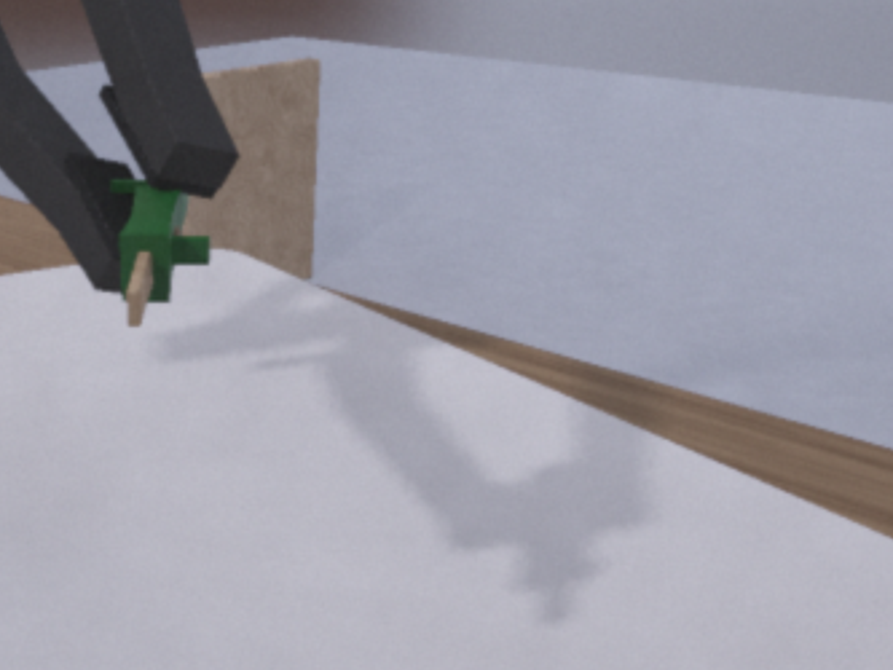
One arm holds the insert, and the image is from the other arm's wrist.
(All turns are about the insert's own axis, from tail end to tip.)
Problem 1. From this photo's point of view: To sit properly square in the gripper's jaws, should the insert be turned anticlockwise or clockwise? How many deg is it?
29 degrees clockwise
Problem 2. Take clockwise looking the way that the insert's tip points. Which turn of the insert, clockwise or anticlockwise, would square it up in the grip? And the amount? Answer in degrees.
29 degrees anticlockwise
